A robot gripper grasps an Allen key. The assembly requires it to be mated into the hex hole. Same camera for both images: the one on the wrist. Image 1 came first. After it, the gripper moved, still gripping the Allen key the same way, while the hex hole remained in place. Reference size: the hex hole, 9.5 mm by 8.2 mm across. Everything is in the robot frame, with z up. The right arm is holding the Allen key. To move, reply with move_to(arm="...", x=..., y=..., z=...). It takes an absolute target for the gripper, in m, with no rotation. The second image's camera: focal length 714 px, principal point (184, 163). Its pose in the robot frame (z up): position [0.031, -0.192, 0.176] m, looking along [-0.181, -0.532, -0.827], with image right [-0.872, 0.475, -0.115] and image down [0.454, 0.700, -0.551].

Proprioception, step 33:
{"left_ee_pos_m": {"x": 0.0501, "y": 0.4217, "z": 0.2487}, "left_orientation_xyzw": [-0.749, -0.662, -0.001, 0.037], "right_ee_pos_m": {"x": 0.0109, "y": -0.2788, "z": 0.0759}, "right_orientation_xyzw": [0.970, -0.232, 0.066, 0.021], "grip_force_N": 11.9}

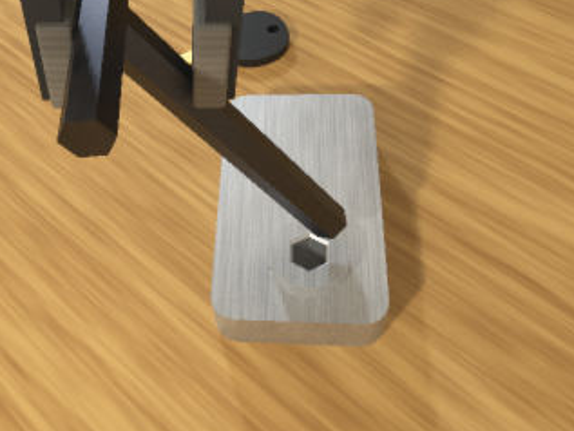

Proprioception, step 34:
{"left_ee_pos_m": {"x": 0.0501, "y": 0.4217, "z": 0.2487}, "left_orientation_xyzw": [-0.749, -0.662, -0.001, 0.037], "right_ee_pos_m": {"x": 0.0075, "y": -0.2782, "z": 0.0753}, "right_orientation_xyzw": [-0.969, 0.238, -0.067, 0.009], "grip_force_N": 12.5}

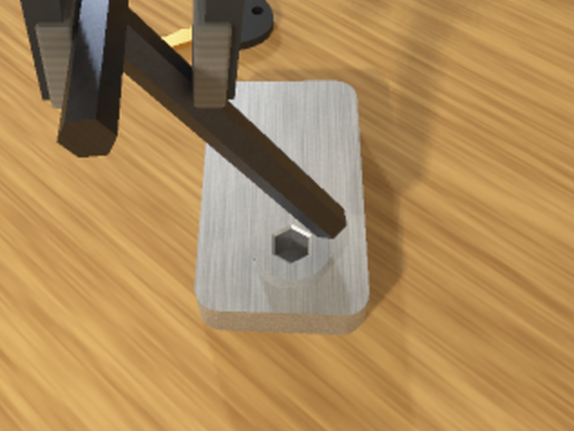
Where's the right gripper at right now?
{"x": 0.0075, "y": -0.2782, "z": 0.0753}
